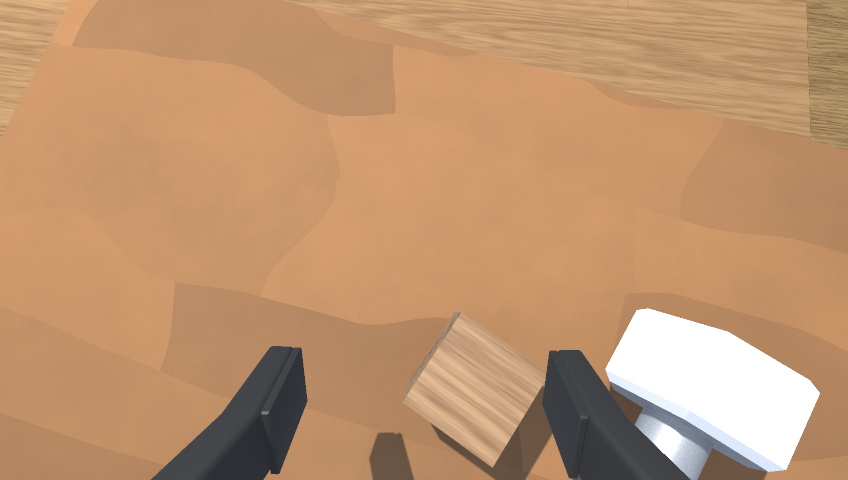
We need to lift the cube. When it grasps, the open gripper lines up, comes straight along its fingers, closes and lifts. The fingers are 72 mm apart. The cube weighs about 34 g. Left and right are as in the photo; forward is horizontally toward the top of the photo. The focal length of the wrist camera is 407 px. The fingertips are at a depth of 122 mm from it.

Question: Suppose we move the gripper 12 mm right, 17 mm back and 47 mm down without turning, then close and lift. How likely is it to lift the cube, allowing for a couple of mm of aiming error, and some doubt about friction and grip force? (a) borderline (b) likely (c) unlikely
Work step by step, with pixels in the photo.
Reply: Open fingertips: [365, 398] and [542, 400]
Their height above the table: 17 mm
Way in: clear.
The fingers overlap it by 27 mm from their tips.
Width at the pads: 48 mm
Once gripped, the pads press on it about 15° from head-on.
Weight: about 34 g
Center of mass: [470, 378]
The pads can hold that.
Answer: b
